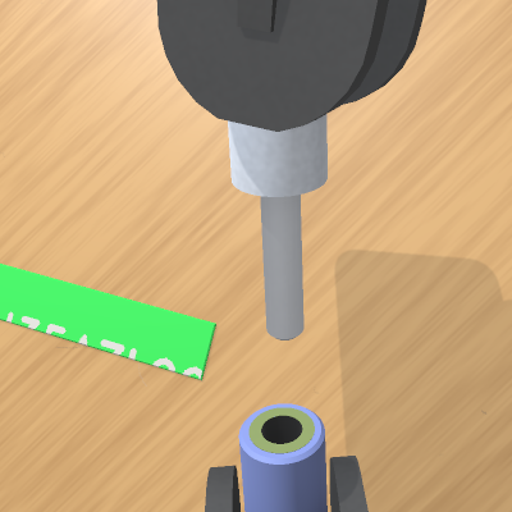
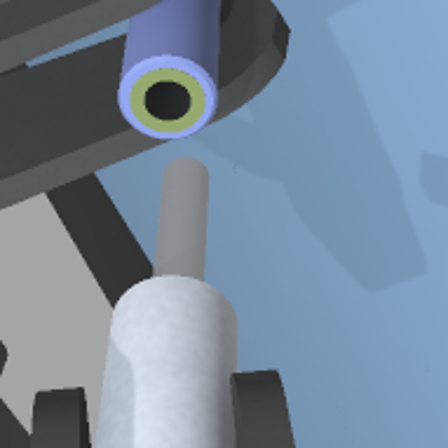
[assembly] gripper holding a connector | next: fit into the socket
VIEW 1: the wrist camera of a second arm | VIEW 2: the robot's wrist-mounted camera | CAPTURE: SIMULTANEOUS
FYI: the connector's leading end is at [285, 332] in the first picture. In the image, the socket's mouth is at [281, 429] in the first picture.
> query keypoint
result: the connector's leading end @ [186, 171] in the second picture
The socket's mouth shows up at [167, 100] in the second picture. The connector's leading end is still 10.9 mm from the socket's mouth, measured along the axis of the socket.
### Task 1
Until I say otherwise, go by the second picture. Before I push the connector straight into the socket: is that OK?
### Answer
Not yet. Shift the connector 2 mm to the left. Then guide it straight in.
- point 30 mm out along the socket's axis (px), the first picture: [267, 173]
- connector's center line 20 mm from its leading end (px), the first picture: [279, 158]
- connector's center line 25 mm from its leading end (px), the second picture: [169, 400]
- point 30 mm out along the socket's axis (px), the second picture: [147, 332]
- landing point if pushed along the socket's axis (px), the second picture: [190, 99]
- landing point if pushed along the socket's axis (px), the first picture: [289, 416]

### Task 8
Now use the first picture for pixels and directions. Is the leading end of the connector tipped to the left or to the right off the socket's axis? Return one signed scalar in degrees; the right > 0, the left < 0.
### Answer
-1

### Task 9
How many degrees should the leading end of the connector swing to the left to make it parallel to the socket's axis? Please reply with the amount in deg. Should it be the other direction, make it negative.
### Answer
-1

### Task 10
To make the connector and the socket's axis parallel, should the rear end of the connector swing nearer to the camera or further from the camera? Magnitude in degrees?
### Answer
further, 1°
